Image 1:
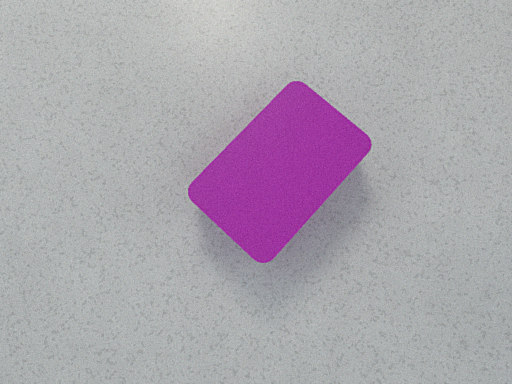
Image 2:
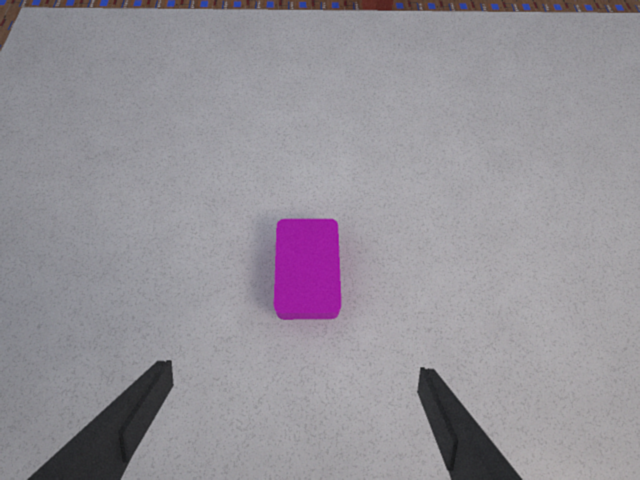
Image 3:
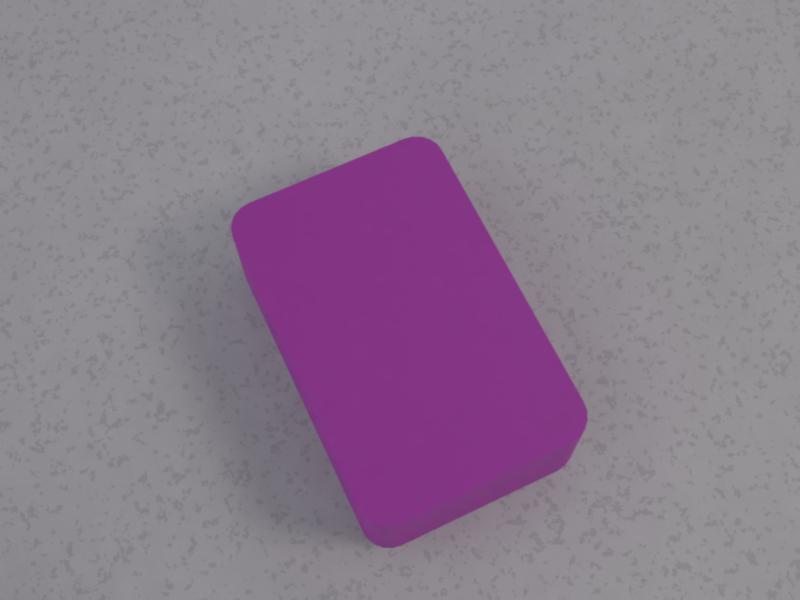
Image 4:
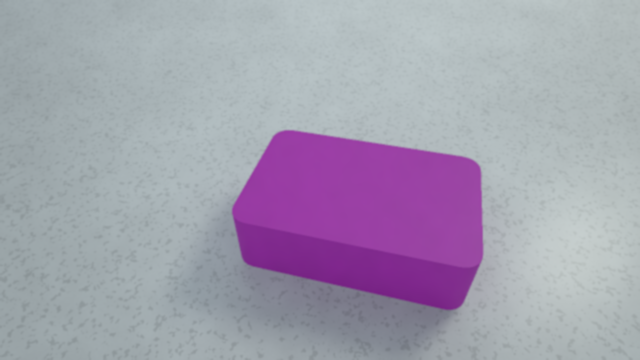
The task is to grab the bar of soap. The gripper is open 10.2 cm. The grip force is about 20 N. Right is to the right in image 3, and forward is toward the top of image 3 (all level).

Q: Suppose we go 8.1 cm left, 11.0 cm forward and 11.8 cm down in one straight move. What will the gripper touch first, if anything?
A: Nothing
